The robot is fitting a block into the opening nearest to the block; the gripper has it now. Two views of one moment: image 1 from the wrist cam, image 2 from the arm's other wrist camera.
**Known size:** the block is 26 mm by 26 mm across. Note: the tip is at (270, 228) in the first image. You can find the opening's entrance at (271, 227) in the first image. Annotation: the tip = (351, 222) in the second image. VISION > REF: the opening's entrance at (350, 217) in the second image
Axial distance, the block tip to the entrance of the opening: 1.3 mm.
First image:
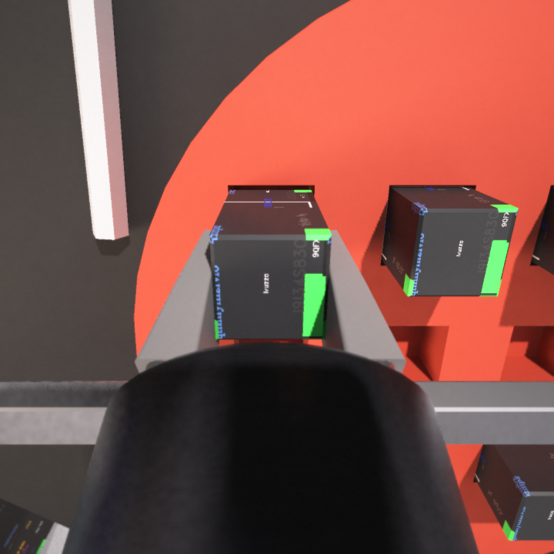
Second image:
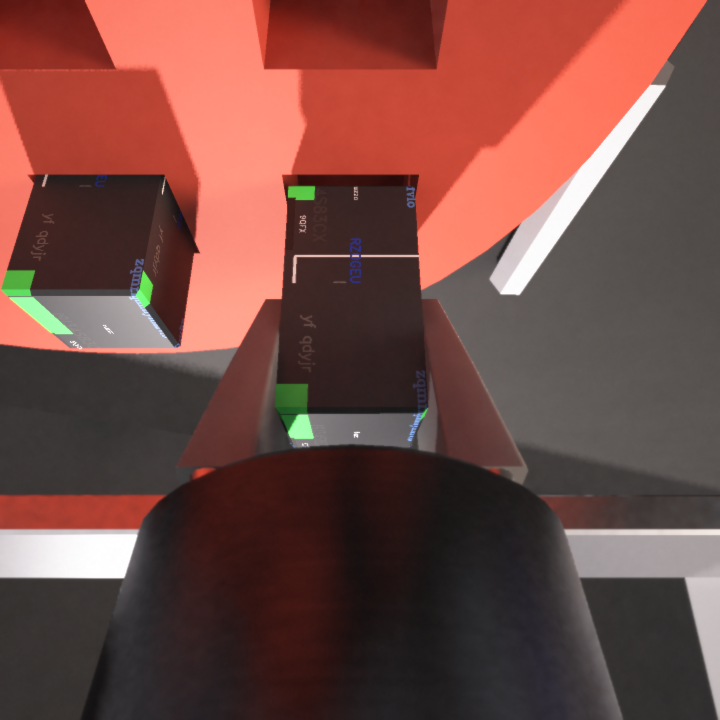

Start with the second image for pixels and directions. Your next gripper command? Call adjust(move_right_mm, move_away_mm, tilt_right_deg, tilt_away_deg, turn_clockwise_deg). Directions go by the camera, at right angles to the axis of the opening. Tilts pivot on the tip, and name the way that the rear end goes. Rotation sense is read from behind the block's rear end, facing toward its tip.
adjust(-0.2, 0.0, 0, 0, 0)
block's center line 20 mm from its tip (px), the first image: (270, 248)
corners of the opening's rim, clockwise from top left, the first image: (227, 185), (314, 185), (311, 265), (230, 265)
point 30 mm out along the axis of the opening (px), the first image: (271, 258)
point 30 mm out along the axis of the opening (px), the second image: (350, 335)
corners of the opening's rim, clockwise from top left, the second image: (281, 174), (419, 174), (406, 253), (295, 253)
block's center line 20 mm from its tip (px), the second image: (351, 298)
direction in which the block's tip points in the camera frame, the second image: [0.00, -0.91, 0.41]
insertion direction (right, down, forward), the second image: [0.00, -0.91, 0.41]
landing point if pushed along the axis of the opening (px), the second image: (351, 217)
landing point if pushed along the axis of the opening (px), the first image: (270, 227)
